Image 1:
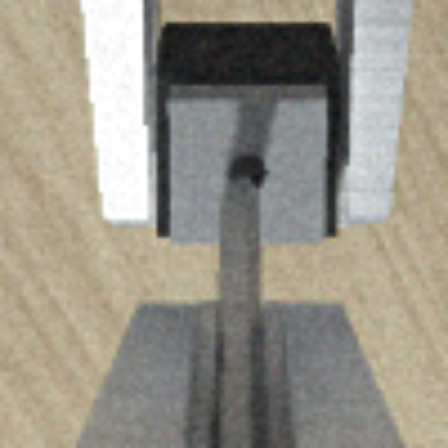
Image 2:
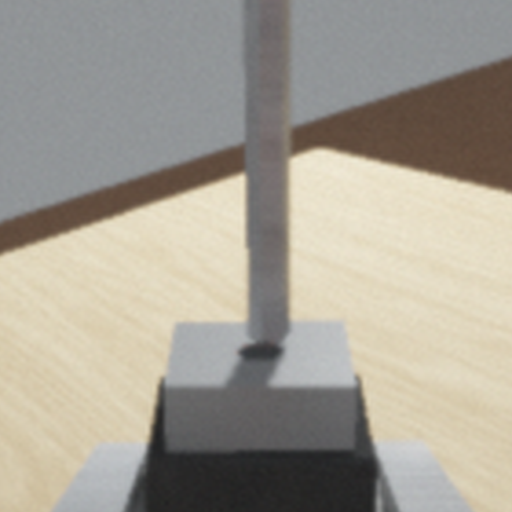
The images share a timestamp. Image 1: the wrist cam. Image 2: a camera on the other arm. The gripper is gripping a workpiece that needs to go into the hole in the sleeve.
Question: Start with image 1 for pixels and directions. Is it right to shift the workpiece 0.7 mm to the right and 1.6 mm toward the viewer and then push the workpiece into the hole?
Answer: Not yet. Roll the workpiece 10.3 degrees clockwise, as seen from its tail end. Then make that move, and slide it straight in.
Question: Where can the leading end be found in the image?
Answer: x=239, y=193
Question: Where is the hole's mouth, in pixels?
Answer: x=247, y=173
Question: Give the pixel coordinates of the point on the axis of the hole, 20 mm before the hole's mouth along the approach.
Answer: x=249, y=257
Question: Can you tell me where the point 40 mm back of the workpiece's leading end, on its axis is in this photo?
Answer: x=239, y=397
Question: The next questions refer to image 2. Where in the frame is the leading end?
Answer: x=268, y=336
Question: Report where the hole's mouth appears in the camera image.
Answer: x=259, y=351
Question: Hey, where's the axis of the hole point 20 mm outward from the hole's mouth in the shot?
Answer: x=257, y=81
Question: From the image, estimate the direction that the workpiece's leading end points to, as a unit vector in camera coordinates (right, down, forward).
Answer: [0.01, 0.93, 0.37]
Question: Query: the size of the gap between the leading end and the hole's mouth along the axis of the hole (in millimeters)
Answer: 0.5 mm
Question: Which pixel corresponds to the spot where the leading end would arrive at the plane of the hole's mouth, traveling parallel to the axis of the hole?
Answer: x=268, y=343
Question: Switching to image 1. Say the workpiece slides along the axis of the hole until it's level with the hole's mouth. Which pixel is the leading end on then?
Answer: x=239, y=191
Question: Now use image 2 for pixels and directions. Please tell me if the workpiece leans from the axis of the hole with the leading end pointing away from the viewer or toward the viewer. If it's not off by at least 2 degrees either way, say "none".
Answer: none
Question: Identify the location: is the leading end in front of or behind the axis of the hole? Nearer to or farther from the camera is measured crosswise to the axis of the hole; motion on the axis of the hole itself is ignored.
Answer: behind
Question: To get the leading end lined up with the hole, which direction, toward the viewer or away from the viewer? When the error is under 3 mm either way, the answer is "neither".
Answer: neither
